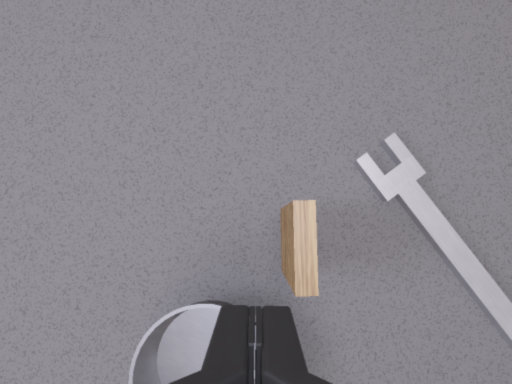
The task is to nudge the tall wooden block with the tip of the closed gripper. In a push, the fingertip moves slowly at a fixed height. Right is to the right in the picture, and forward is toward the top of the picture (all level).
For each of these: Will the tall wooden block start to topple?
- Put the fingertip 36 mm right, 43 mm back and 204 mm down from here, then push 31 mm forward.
No.
